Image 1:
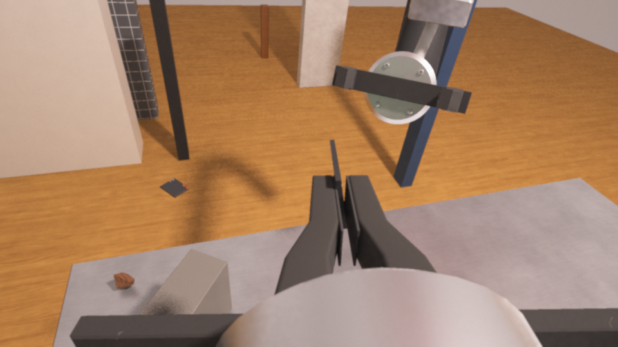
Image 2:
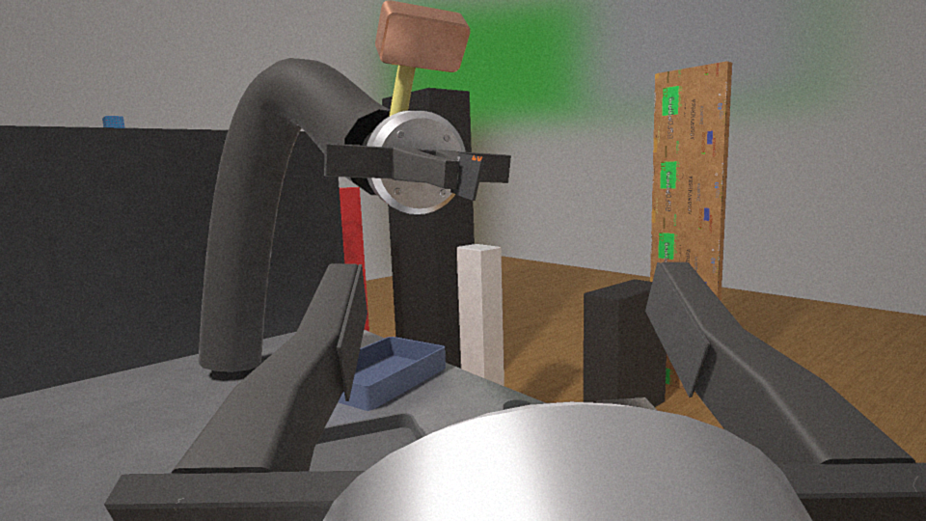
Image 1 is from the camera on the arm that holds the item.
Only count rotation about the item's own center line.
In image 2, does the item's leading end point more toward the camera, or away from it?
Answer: Toward
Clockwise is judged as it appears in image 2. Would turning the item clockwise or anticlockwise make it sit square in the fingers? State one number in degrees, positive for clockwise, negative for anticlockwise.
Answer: -9
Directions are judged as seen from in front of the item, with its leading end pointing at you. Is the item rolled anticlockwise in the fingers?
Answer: No
